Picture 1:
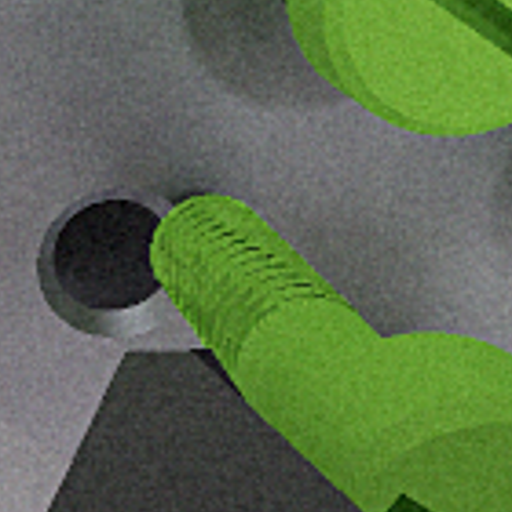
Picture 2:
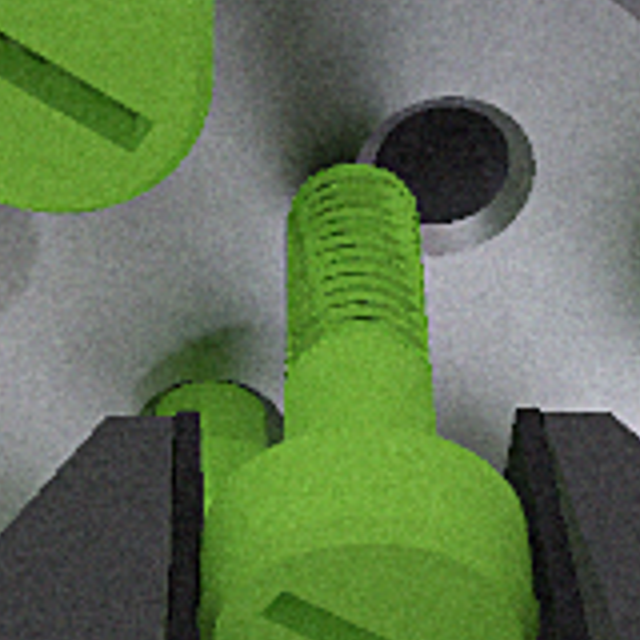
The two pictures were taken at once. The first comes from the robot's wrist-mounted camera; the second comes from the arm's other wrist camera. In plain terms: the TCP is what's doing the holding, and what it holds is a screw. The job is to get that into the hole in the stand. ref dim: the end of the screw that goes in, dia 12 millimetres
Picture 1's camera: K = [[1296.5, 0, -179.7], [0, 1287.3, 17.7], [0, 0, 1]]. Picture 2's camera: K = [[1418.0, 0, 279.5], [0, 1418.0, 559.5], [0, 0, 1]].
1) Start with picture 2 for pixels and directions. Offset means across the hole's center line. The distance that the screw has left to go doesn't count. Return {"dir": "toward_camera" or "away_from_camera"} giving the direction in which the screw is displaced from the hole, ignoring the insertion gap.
{"dir": "away_from_camera"}
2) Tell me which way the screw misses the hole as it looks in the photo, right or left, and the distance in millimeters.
Left, 8.5 millimeters
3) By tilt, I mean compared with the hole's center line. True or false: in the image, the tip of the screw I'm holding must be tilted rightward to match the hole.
False
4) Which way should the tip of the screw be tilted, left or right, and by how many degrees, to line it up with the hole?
Left, 2 degrees
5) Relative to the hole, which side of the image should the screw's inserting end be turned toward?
Left
